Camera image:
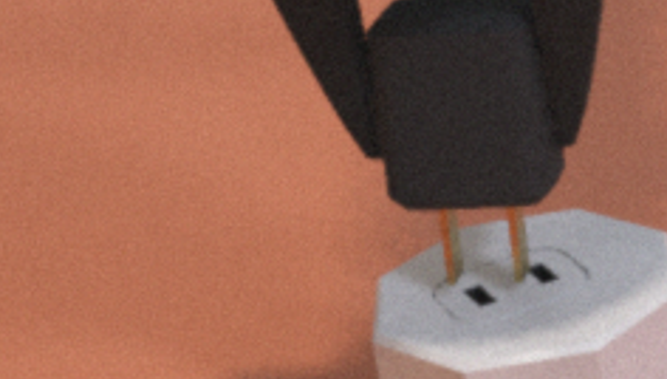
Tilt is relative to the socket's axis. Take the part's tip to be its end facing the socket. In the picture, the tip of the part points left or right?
left
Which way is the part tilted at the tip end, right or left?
Left
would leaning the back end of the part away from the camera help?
no
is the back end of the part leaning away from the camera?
yes
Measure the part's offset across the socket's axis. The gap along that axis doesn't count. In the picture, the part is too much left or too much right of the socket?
Too much left
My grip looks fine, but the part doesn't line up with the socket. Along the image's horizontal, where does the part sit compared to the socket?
To the left of it.
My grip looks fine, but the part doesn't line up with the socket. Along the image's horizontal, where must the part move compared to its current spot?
To the right of it.
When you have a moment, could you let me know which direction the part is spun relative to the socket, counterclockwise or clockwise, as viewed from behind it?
Clockwise
